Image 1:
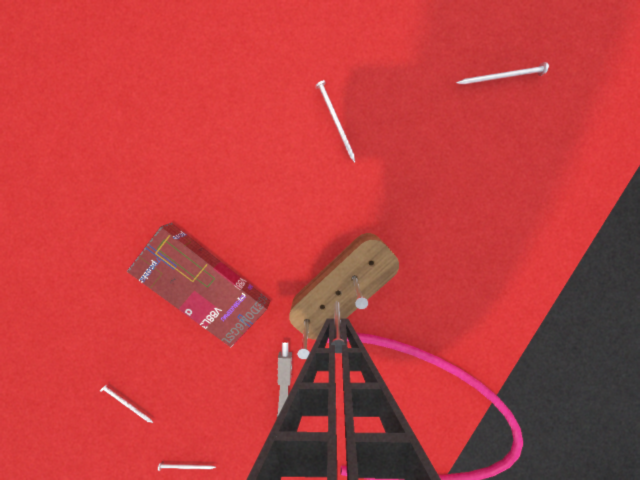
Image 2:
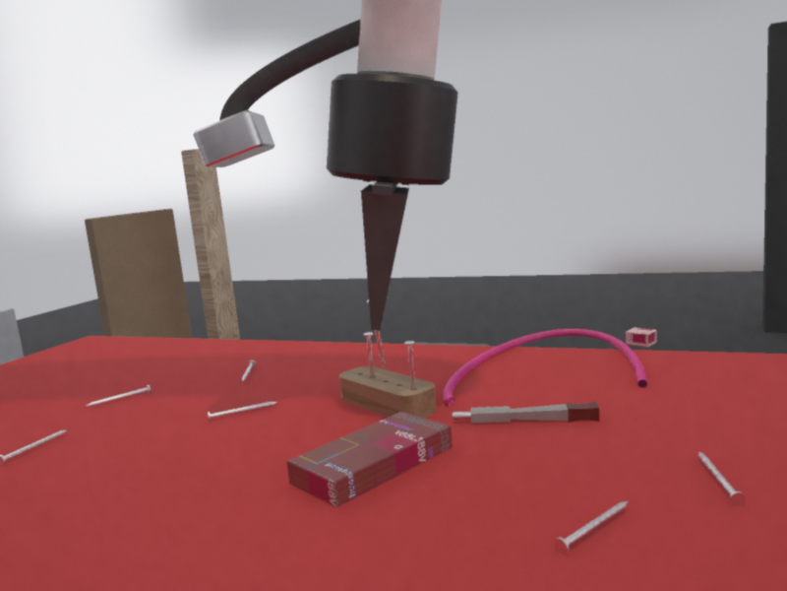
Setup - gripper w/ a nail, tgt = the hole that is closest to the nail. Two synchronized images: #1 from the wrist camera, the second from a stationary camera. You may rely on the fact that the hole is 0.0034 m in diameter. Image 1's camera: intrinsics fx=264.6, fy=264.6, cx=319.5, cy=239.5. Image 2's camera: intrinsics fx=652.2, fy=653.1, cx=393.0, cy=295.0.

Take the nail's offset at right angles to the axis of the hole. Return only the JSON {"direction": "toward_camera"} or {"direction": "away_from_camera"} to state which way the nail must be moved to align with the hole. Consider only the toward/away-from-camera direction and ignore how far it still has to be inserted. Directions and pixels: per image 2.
{"direction": "away_from_camera"}

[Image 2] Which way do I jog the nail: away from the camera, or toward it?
away

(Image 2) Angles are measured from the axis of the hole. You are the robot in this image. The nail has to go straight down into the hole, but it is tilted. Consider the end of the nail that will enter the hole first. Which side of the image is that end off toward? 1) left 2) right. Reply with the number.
2
